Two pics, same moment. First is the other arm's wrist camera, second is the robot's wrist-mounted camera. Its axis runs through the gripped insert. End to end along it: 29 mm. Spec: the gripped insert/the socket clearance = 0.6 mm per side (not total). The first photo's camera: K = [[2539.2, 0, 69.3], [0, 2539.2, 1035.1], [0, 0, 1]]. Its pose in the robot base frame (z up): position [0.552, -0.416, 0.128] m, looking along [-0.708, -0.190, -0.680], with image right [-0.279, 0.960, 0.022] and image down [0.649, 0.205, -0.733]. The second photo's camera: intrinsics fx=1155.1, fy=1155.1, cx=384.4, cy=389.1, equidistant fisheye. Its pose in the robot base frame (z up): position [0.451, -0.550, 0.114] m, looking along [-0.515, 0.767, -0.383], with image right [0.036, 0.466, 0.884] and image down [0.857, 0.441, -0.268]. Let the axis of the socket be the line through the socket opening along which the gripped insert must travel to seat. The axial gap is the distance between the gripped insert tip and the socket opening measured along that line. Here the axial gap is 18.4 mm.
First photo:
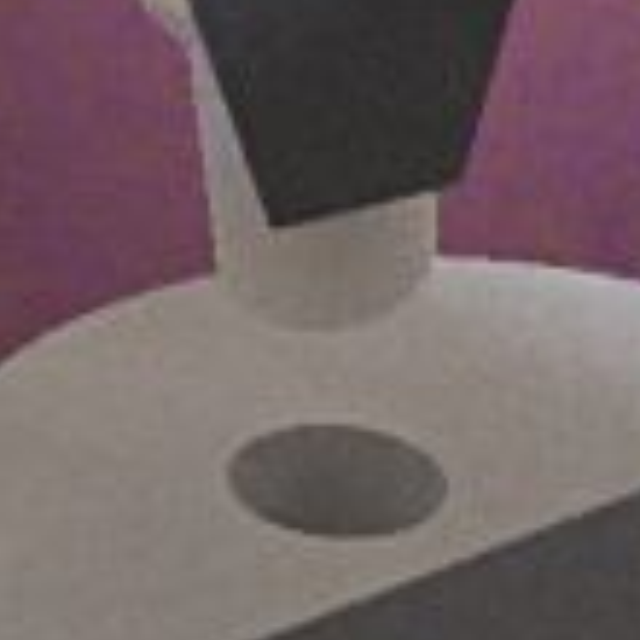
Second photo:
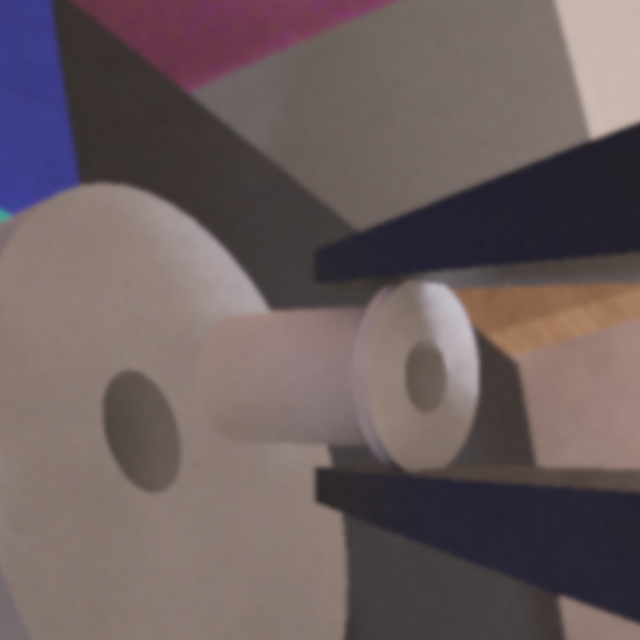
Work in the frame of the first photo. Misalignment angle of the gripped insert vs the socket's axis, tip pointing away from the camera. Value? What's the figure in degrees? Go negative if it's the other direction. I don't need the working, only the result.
19

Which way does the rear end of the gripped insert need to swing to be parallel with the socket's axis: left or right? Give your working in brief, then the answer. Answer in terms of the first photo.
Tip at (326, 250)
10 mm back along its center line: (317, 145)
If it were straight, that would be at (338, 120)
The difference has a component of 18.2 px left
At about 13.86 px/mm, that's 18.2 / 13.86 = 1.3 mm
Its rear end leans asin(1.3 / 10) = 7° that way, so its tip points right
Final answer: Right

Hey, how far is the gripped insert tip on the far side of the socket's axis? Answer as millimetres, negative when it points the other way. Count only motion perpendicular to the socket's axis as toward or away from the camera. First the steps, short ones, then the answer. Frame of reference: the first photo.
The first photo: tip at (326, 250), socket at (337, 479)
The second photo: tip at (242, 377), socket at (143, 431)
Let g be the gap along the axis, d the offset away from the first photo's camera, and s the offset to the right in the first photo
s ≈ -2.6 mm
In the first photo it looks 16.7 mm out along the axis: 0.86 g + 0.5 d = 16.7
In the second photo it looks -2.7 mm across the axis (down is positive): -0.89 d + 0.45 s = -2.7
Solving: g = 18.4 mm, d = 1.7 mm
Final answer: 1.7
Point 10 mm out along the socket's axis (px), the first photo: (349, 365)
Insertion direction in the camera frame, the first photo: [-0.02, 0.73, 0.68]
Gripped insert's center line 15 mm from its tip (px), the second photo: (333, 376)
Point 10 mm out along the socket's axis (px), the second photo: (202, 412)
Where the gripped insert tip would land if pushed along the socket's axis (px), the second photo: (131, 414)
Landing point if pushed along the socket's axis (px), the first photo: (305, 466)
